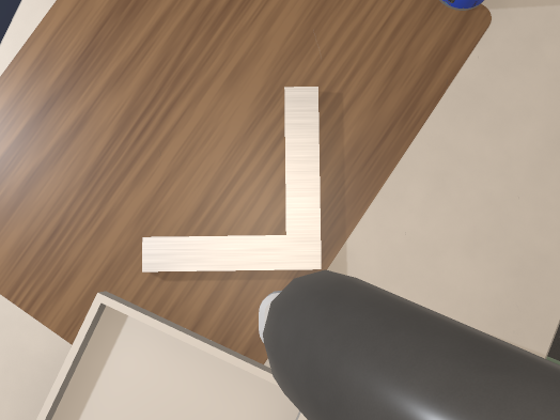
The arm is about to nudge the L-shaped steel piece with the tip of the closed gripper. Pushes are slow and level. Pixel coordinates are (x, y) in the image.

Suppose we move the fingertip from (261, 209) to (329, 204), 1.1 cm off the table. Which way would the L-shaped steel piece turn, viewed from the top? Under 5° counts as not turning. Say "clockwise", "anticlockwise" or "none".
none
